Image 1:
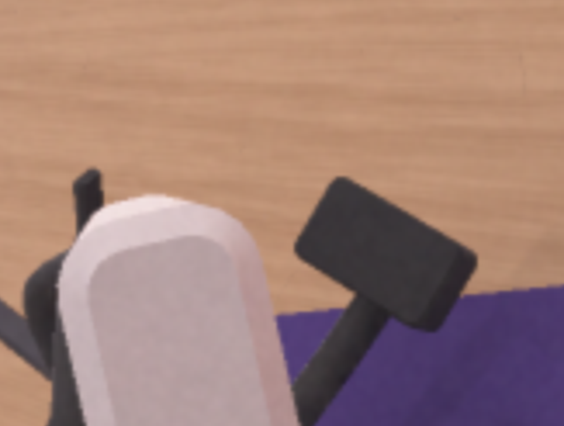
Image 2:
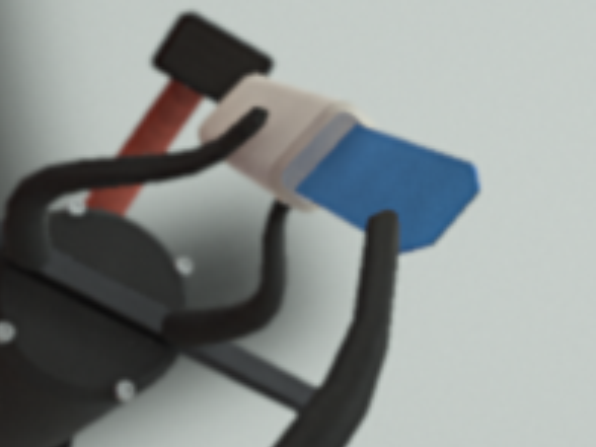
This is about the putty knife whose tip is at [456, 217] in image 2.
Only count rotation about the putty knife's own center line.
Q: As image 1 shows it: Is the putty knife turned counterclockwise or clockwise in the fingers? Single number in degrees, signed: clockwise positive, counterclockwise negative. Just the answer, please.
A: -10
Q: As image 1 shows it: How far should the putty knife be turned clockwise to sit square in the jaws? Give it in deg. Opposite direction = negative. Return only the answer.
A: +10
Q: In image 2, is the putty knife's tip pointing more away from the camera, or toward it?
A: toward
